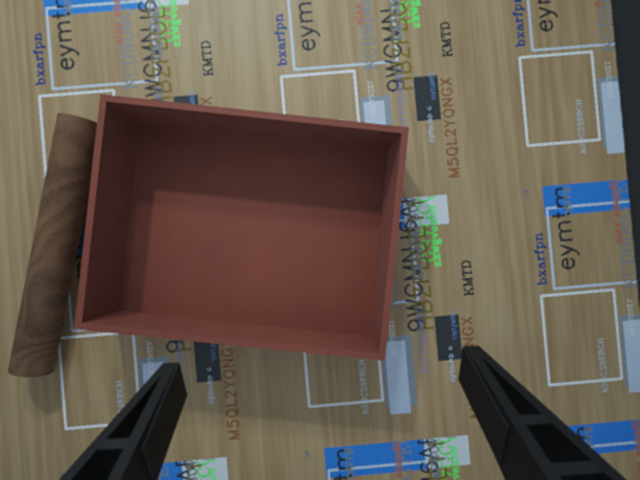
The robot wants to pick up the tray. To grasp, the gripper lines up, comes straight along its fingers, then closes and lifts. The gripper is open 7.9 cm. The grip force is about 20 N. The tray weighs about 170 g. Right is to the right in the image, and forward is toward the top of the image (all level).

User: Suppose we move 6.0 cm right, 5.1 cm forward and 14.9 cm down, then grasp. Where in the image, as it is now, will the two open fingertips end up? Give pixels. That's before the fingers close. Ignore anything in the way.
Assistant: (349, 225) and (468, 219)

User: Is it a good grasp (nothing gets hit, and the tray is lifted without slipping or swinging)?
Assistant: Yes.
